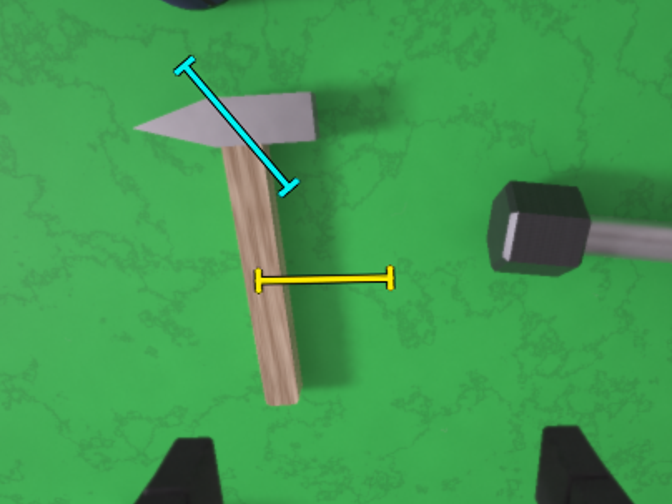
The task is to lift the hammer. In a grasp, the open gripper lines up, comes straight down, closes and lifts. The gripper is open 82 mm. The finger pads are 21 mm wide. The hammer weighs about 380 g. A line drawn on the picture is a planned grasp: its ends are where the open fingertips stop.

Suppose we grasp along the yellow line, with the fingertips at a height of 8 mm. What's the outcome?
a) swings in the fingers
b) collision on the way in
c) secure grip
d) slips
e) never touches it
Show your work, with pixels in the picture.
Open fingertips: (258, 280) and (390, 277)
Way in: a finger hits the hammer at (242, 268).
Answer: b
